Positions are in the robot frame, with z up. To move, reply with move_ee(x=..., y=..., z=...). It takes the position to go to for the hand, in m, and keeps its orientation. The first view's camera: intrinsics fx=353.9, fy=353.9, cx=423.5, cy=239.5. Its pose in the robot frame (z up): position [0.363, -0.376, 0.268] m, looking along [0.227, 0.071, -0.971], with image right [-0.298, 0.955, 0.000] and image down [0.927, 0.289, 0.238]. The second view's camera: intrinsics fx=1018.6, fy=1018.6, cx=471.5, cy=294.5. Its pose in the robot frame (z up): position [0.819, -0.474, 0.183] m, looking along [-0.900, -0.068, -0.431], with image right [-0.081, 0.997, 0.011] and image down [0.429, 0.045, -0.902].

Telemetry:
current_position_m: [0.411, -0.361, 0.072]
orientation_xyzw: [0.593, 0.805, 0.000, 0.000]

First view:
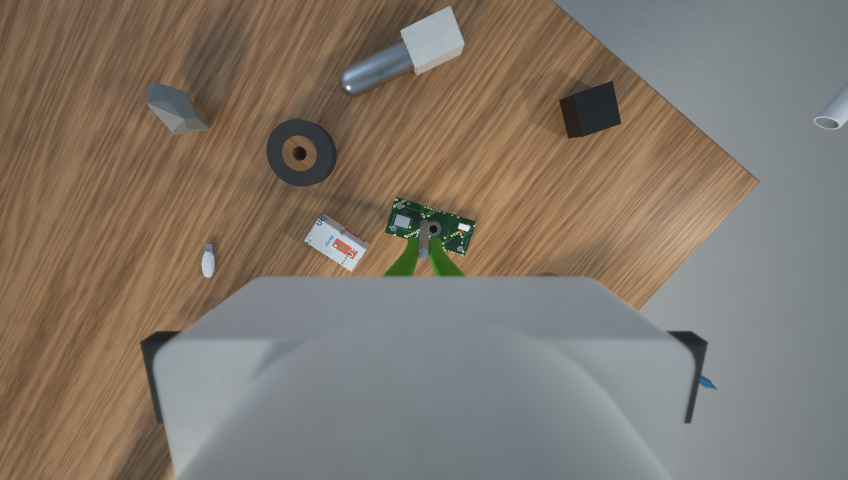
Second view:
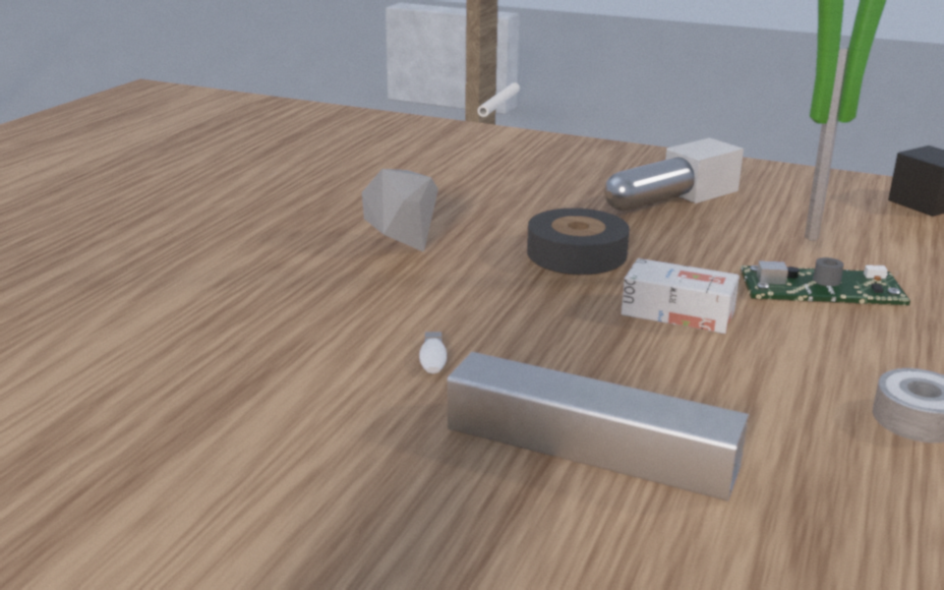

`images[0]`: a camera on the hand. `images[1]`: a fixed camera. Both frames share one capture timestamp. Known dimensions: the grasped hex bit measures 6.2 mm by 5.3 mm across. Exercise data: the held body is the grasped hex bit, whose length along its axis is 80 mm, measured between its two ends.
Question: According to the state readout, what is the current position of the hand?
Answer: [0.411, -0.361, 0.072]
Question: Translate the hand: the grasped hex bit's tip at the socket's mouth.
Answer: move_ee(x=0.415, y=-0.353, z=0.063)
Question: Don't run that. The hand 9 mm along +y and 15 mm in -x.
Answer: move_ee(x=0.396, y=-0.352, z=0.072)
